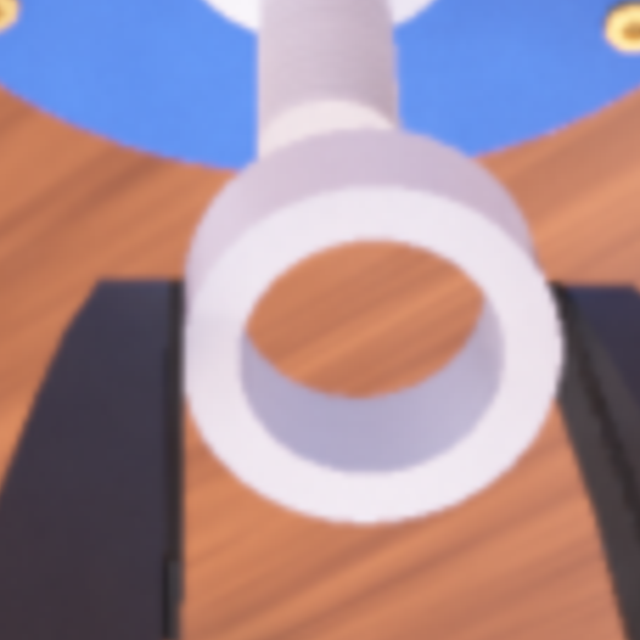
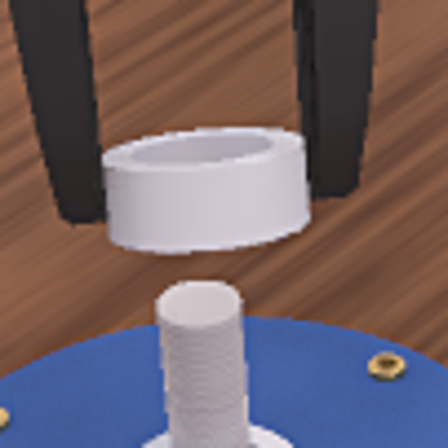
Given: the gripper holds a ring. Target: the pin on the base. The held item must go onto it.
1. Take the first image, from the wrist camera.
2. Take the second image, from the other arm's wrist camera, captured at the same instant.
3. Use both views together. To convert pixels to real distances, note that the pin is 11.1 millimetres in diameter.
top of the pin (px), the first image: x=330, y=155
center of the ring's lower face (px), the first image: x=360, y=288
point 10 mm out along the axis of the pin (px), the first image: x=333, y=249
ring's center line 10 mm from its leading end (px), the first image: x=371, y=358
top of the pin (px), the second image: x=198, y=303
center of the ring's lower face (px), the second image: x=209, y=228
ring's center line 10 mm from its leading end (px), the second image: x=202, y=150
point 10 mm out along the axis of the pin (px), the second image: x=193, y=238
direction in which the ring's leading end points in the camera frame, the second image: [0.09, 0.91, 0.40]
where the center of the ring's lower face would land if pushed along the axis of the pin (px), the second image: x=215, y=308
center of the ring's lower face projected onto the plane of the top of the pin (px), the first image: x=355, y=172

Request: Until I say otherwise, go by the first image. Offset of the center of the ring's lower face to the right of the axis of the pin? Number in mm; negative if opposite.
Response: 2

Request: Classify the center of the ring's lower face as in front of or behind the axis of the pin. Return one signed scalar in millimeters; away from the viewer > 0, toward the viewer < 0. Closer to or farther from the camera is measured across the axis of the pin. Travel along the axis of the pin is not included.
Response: 2

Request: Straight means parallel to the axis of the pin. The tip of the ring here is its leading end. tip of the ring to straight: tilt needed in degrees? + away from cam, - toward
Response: -18°

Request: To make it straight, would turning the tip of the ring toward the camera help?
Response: Yes

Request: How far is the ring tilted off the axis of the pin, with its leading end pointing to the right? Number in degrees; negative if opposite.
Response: -3

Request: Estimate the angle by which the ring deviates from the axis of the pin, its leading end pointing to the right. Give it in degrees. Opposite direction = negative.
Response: -3

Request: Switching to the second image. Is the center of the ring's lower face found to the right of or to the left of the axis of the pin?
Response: right
